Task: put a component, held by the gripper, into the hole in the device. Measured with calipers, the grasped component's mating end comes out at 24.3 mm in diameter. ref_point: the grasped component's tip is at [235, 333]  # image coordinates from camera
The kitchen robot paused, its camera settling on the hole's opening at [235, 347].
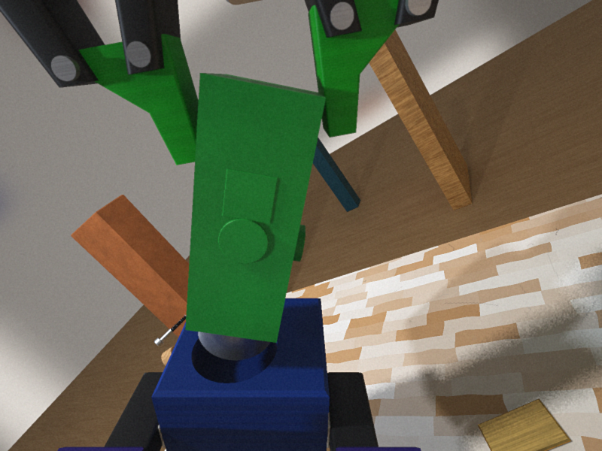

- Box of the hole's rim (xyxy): [191, 319, 277, 382]
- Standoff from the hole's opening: 0.28 cm
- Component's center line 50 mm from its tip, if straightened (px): [220, 191]
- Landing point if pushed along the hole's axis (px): [236, 339]

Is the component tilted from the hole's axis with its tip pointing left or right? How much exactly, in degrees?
Left, 10.5°

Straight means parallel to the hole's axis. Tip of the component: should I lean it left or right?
Right.

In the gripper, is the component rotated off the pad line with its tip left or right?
Left

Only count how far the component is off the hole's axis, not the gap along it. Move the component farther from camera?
No

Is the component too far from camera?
Yes
